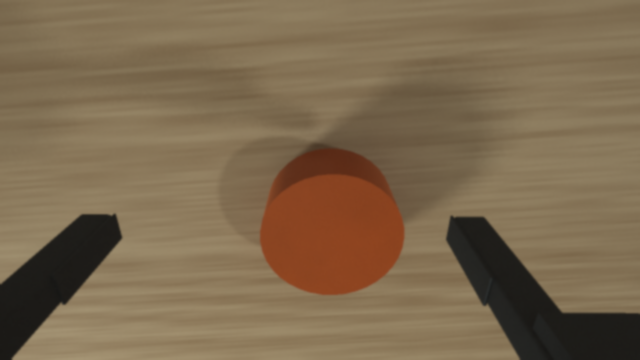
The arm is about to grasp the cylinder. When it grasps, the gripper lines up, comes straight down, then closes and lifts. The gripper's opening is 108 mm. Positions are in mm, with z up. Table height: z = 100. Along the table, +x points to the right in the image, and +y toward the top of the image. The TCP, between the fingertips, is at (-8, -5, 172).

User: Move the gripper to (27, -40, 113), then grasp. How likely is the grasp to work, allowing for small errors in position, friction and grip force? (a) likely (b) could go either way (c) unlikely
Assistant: a

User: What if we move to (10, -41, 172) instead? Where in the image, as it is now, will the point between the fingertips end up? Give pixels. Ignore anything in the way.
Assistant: (337, 307)

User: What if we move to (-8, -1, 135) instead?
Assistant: (291, 170)

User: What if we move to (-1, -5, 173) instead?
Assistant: (304, 226)

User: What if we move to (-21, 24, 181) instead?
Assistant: (230, 154)

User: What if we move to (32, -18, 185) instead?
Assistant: (412, 282)

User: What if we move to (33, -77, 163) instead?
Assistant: (387, 352)
